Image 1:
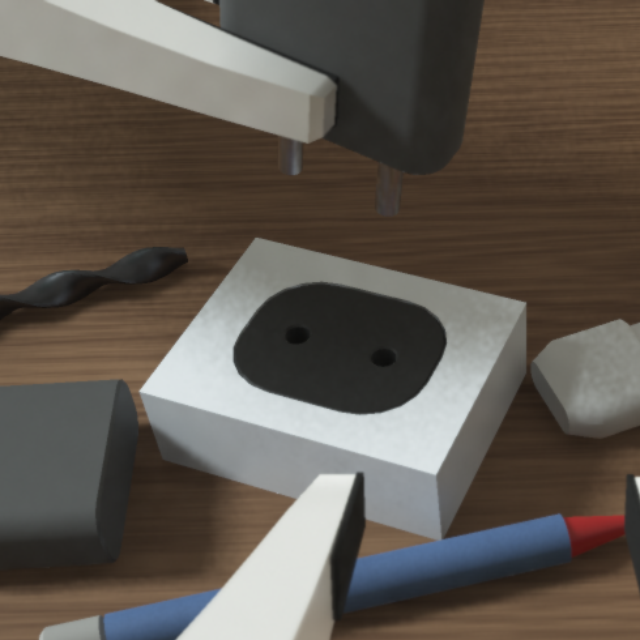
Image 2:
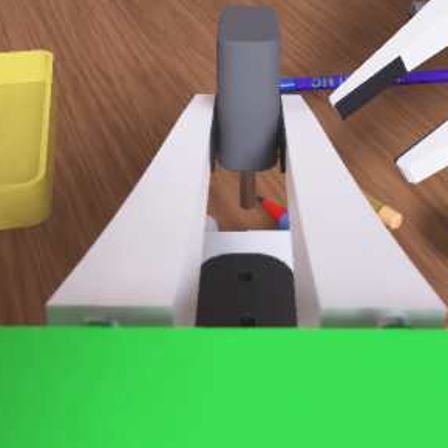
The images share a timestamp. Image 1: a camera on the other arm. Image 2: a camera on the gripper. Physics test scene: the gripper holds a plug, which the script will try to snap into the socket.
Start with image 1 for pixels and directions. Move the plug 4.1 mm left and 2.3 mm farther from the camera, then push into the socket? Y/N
No. Tilt the plug's rear end 9° left and 5° farther from the camera, pivoting on its bottom. Twist it 3° counterclockwise, as seen from its rear end. Then make that move, and push it straight in.
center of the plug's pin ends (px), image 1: (338,189)
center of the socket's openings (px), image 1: (340,345)
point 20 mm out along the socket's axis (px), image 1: (327,268)
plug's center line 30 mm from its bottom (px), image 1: (346,39)
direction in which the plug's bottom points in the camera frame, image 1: [-0.15, 0.57, 0.81]
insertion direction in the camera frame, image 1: [0.02, 0.62, 0.78]
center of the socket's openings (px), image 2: (245,297)
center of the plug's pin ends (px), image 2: (247,190)
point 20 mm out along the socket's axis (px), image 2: (247,250)
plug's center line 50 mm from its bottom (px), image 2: (248,24)
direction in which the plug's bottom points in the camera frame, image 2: [-0.01, 0.93, 0.36]
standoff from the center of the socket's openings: 39.1 mm
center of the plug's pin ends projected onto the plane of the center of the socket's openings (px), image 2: (244,286)
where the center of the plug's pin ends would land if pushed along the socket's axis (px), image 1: (361,350)
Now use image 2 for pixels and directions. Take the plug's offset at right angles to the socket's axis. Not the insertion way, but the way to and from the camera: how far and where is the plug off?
4.6 mm too far from the camera
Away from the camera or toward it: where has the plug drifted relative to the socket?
Away from it
